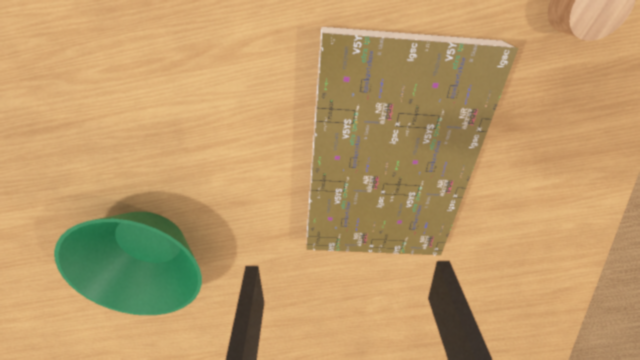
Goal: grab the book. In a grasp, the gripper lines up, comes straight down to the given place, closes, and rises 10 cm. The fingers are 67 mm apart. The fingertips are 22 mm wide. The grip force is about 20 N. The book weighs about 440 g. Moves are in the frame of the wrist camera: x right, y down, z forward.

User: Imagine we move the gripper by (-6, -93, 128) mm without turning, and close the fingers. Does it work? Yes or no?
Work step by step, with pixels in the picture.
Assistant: Open fingertips: (282, 111) and (370, 109)
Their height above the table: 11 mm
Way in: a finger hits the book at (375, 126).
Answer: No

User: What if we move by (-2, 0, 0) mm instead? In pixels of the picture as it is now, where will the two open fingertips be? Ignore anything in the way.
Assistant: (257, 282) and (426, 278)

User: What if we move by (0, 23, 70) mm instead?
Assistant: (281, 286) and (393, 283)

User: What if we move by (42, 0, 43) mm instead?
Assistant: (357, 258) and (486, 254)

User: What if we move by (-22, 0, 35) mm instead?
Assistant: (228, 261) and (363, 257)
